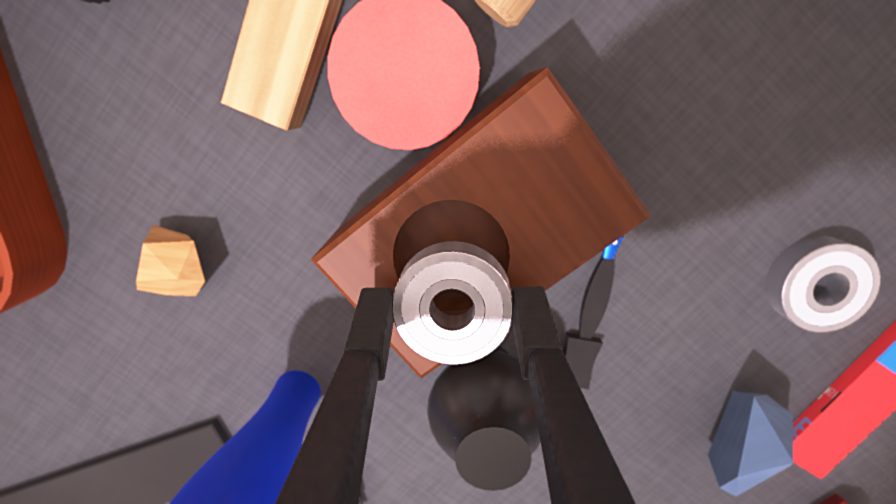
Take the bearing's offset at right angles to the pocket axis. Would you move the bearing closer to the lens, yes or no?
Yes
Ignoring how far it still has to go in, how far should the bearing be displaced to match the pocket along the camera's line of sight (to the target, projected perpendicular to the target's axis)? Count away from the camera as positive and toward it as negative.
-10.6 mm
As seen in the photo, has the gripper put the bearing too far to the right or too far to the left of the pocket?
It has put it too far to the right.
